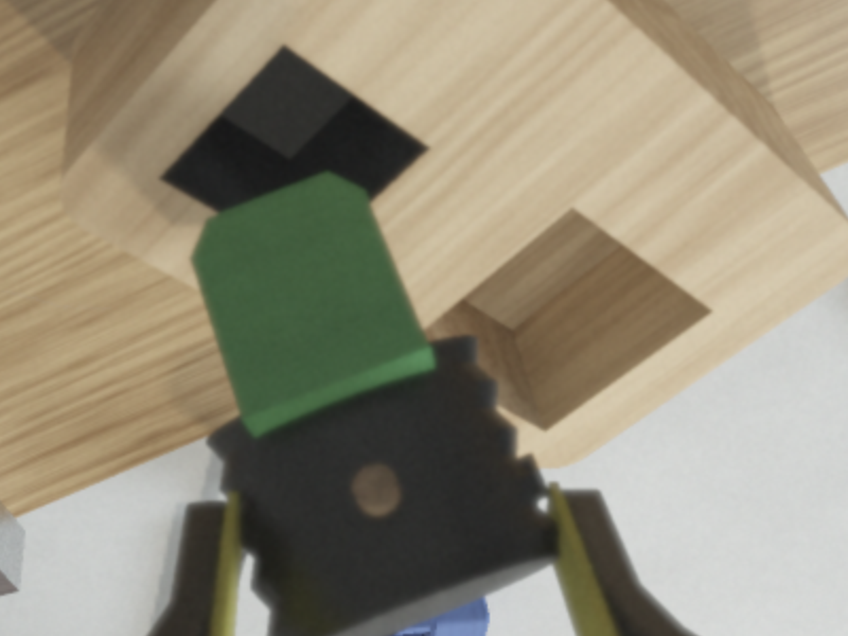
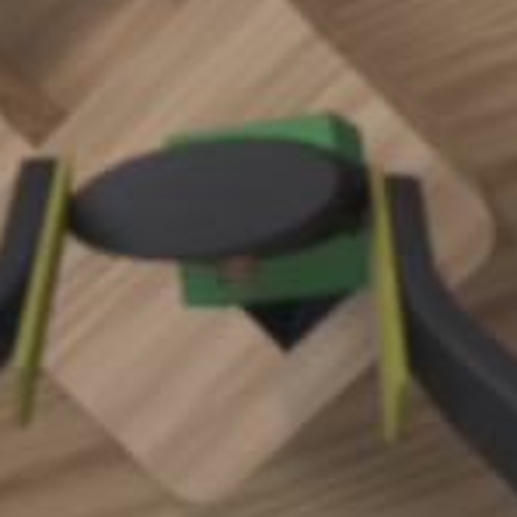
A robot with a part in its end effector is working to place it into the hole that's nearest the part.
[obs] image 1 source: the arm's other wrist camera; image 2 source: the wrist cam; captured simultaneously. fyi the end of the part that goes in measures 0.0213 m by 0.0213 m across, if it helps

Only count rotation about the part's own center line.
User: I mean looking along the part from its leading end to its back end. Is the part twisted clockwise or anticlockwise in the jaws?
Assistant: clockwise
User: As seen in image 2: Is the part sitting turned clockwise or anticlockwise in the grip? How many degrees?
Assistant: 10° anticlockwise
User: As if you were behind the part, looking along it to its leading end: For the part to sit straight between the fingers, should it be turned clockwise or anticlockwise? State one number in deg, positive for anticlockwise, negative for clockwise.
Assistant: -10
